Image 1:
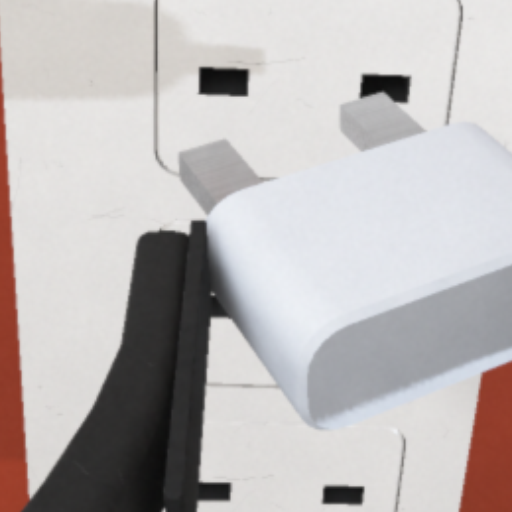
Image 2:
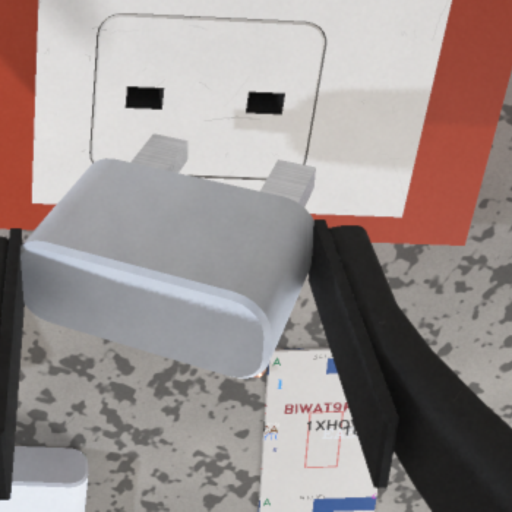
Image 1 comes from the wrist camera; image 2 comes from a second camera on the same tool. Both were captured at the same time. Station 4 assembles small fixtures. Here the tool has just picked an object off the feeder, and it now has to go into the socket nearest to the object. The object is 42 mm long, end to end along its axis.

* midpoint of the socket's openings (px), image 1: [304, 85]
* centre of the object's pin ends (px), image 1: [282, 132]
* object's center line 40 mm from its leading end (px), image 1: [456, 319]
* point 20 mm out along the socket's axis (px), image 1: [306, 171]
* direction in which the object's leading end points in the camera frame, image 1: [-0.46, -0.41, 0.79]
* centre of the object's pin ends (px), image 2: [232, 158]
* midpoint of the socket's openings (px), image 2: [205, 100]
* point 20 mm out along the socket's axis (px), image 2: [219, 156]
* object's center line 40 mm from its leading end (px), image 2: [140, 302]
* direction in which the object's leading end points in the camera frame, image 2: [0.42, -0.43, 0.80]
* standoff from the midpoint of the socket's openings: 16 mm
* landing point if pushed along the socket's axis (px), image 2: [220, 114]
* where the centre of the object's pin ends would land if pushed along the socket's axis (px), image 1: [282, 67]
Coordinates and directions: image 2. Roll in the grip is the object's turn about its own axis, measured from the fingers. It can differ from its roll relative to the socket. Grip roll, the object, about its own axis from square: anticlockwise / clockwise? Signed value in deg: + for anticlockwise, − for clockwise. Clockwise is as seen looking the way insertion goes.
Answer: 0
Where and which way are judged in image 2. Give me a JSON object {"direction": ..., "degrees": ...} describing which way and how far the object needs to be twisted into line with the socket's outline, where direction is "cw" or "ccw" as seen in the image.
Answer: {"direction": "cw", "degrees": 5}
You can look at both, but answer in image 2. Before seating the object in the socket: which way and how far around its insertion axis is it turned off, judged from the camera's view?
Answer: counterclockwise 5°
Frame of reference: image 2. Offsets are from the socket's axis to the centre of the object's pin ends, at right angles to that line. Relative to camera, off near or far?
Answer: Far
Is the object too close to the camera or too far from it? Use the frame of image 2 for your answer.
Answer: Too far
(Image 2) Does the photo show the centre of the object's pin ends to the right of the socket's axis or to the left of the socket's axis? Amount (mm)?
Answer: right, 2 mm
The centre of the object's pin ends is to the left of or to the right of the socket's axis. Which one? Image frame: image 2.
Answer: right
